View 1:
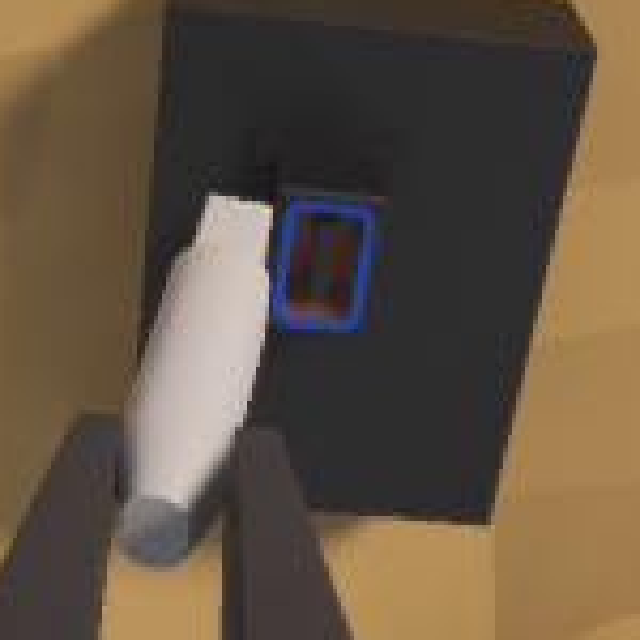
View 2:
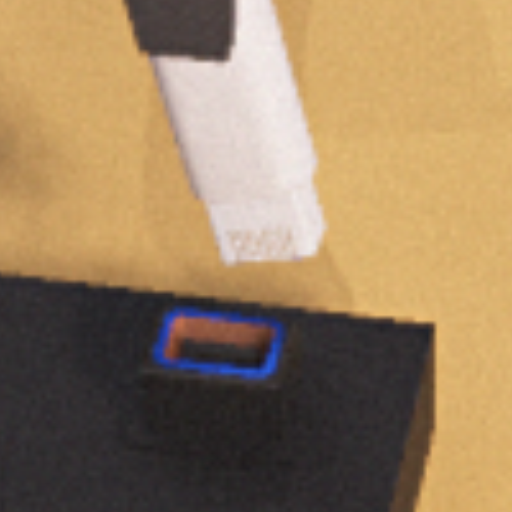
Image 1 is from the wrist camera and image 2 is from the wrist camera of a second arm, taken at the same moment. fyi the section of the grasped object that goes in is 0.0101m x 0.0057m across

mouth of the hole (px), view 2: (219, 343)

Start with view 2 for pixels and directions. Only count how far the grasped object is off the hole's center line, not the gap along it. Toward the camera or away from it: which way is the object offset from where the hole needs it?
Away

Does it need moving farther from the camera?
No.

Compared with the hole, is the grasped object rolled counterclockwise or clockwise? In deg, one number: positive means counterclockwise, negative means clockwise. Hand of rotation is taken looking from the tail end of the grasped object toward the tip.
-0.1

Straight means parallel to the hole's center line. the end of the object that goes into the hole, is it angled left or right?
right

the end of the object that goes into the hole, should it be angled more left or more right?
left
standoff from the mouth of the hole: 6.3 mm
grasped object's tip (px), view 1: (235, 244)
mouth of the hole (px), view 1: (323, 267)
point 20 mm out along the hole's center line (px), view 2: (207, 197)
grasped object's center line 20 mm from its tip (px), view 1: (192, 398)
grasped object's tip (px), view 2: (274, 245)

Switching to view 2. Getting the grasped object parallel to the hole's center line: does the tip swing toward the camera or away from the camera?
away
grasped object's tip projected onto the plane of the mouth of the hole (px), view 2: (277, 290)
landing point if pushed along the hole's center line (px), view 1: (235, 214)
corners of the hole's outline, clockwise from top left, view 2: (175, 315), (277, 327), (264, 371), (161, 359)
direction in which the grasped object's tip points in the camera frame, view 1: [0.16, -0.71, 0.69]
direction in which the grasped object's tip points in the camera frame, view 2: [0.23, 0.74, 0.63]
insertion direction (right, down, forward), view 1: [-0.01, -0.54, 0.84]
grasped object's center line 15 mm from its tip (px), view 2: (236, 120)
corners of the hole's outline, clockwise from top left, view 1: (295, 209), (366, 216), (349, 322), (281, 315)

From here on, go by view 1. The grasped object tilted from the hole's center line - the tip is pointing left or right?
right
